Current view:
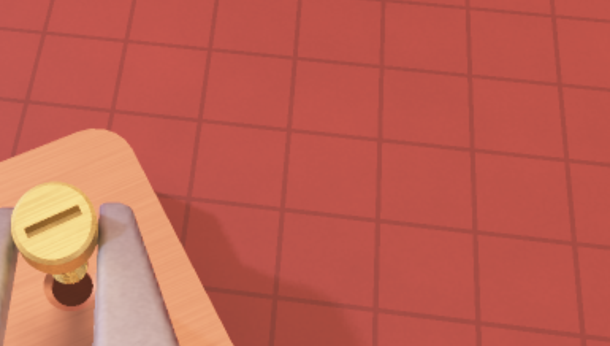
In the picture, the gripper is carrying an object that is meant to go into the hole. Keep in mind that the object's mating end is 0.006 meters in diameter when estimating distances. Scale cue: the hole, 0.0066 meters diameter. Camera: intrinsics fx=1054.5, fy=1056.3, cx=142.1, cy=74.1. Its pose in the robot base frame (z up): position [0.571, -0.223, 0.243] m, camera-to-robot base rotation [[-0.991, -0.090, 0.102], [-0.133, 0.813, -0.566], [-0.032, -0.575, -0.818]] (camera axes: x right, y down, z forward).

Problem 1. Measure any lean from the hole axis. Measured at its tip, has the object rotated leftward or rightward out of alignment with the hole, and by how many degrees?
Rightward, 2°
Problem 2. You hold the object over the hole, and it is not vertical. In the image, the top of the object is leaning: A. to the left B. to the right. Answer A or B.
A
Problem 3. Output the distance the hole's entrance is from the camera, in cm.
17.1 cm
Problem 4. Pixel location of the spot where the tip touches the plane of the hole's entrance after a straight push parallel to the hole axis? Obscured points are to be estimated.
(73, 284)
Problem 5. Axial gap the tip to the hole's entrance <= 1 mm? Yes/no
no
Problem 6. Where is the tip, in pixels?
(69, 265)
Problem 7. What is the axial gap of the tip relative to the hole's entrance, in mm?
7
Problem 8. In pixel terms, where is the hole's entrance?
(71, 284)
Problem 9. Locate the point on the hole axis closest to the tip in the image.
(67, 265)
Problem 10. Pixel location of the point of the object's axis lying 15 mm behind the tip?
(59, 240)
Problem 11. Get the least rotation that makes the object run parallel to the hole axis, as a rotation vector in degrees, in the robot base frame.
[11, 2, 0]
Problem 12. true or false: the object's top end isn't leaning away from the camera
true
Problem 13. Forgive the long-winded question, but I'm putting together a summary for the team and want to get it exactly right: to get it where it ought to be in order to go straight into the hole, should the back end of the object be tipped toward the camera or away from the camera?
Away
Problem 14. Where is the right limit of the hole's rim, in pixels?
(92, 279)
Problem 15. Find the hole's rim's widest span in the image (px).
42
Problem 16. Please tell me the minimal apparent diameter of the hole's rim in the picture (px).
38
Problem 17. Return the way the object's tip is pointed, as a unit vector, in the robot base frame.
[0.03, -0.19, -0.98]
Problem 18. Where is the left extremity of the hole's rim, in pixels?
(51, 289)
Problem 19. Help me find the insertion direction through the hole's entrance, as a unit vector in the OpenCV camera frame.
[0.03, 0.57, 0.82]
